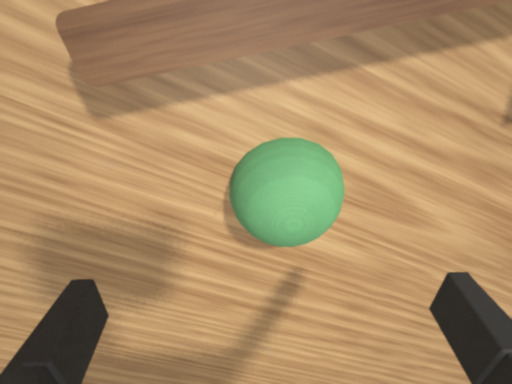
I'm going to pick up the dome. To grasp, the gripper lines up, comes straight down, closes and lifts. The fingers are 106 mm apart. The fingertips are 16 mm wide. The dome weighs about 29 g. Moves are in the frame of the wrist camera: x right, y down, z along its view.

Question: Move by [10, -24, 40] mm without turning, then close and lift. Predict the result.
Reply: It slips out of the fingers as they lift.

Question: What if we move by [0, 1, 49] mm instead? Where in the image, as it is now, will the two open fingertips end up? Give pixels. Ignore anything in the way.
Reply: [153, 264] and [377, 260]

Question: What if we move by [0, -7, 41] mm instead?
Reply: [148, 251] and [384, 247]

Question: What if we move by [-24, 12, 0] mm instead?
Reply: [26, 335] and [362, 327]

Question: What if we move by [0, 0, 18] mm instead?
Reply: [126, 281] and [409, 275]
